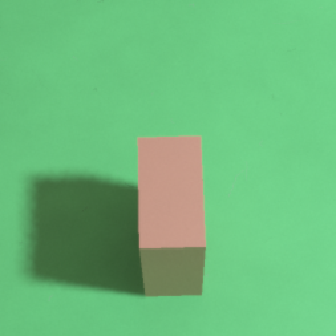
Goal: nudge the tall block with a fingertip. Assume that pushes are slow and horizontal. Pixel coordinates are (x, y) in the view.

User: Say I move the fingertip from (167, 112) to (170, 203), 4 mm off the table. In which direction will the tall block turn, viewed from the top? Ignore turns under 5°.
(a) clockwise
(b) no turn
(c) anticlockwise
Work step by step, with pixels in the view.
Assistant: In the view, it goes mostly down.
The center of mass is at (171, 220). Projected to the push's height, it's at (172, 243).
The push's line passes through the center of mass.
Pushing down, through the center of mass, slides it with almost no turn.
Answer: b
